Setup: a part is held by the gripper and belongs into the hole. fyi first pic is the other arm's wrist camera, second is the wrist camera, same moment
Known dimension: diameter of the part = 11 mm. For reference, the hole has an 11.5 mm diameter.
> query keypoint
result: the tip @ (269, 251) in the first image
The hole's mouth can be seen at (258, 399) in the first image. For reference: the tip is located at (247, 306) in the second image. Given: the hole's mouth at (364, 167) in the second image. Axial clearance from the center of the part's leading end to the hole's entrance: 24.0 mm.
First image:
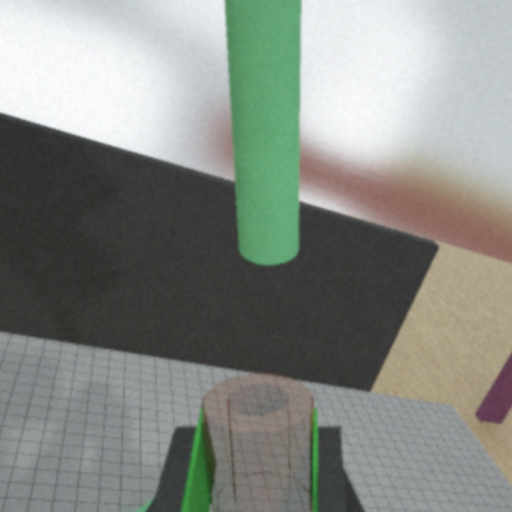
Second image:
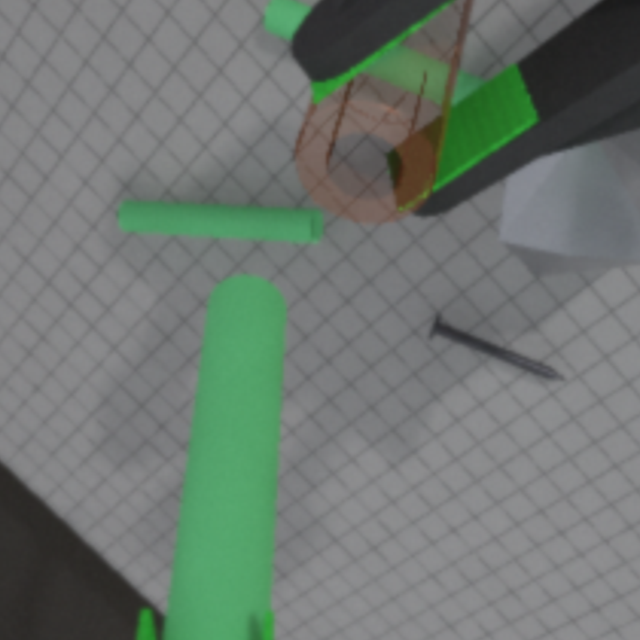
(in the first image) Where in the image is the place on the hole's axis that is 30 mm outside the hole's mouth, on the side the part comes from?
(250, 240)

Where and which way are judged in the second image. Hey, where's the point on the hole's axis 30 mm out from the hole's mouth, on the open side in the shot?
(325, 311)

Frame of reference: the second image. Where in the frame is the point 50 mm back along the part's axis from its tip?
(223, 566)

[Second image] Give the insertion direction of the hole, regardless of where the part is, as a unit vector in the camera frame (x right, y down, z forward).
[0.19, -0.82, 0.54]

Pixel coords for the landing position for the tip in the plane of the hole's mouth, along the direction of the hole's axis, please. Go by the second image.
(282, 196)

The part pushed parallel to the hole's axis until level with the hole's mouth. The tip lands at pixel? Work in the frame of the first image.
(272, 364)

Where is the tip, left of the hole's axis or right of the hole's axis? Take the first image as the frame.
Right

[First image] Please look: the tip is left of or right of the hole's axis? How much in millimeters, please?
Right, 3.1 mm

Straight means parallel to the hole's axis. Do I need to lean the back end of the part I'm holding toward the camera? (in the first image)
No.

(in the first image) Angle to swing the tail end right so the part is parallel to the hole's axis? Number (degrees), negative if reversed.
0

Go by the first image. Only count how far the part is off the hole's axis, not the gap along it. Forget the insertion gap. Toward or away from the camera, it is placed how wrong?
Too far away from the camera

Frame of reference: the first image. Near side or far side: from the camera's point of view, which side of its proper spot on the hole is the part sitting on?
Far side

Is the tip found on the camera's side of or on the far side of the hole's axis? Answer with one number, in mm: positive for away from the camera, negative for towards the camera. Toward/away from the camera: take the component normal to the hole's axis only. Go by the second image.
9.8

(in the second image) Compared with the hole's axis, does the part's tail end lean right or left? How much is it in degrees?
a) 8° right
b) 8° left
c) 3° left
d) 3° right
a

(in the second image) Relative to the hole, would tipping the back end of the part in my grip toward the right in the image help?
No
